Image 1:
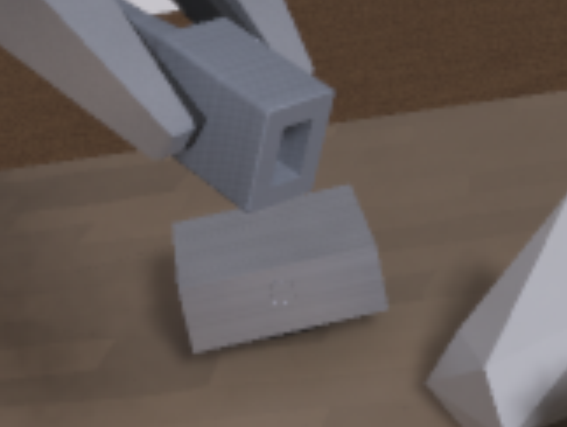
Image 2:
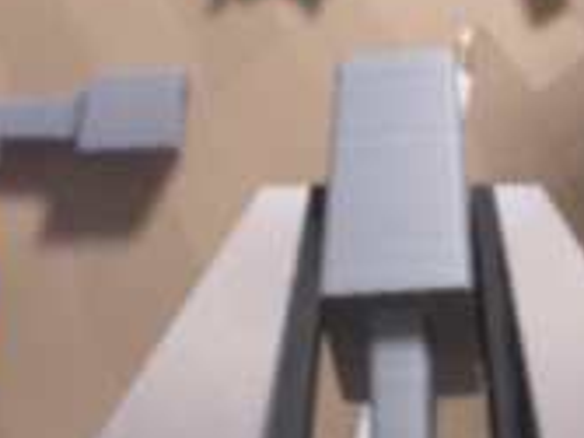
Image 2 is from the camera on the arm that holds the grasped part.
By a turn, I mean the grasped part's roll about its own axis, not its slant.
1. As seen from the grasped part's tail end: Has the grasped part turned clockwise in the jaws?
No

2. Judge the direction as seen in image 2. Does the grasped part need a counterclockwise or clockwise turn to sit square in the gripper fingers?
Clockwise
